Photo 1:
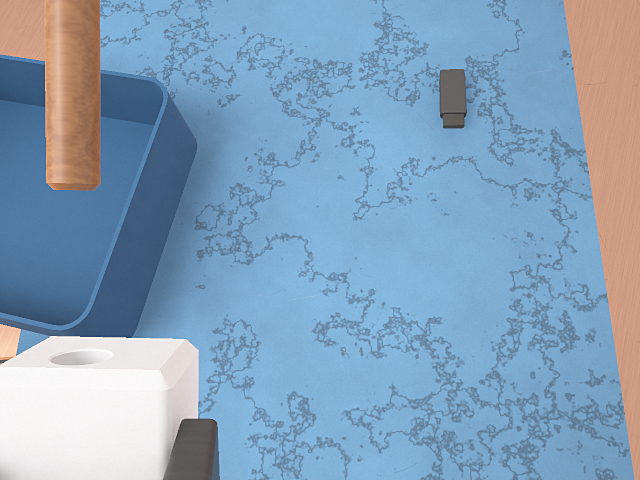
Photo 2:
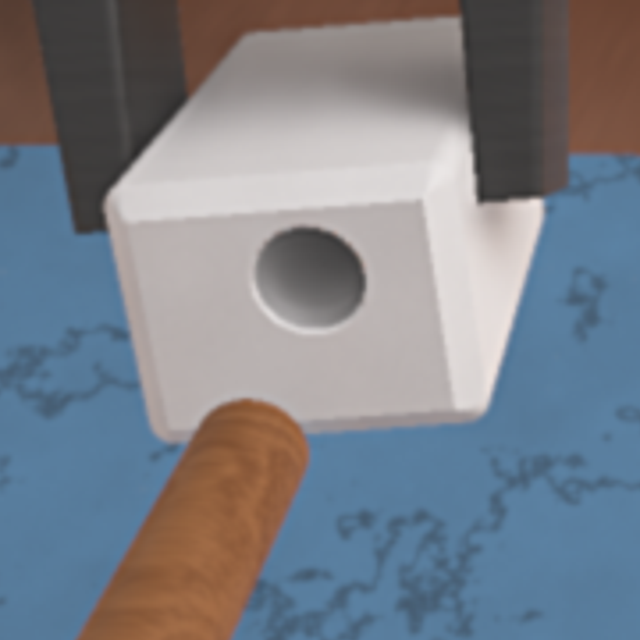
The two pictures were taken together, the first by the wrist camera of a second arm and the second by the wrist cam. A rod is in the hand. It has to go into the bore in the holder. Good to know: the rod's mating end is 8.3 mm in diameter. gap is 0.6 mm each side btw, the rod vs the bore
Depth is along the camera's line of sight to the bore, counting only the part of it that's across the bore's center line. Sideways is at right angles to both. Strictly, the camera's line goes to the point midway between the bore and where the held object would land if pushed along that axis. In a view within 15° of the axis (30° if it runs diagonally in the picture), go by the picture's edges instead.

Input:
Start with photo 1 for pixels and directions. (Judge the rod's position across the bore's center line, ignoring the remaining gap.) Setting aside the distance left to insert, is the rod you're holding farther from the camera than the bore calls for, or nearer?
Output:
Farther
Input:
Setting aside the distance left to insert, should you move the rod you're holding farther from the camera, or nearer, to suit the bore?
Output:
Nearer
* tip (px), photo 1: (73, 190)
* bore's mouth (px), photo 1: (81, 356)
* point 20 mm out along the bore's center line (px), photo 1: (80, 236)
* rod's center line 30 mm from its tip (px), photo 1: (72, 2)
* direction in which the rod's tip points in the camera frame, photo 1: [-0.03, 1.00, 0.08]
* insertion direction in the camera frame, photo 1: [-0.03, 1.00, 0.08]
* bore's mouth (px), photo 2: (309, 280)
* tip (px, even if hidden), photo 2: (255, 443)
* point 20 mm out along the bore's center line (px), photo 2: (253, 382)
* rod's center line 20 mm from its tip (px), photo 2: (181, 589)
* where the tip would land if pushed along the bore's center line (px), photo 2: (331, 294)
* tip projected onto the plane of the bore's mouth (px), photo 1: (75, 354)
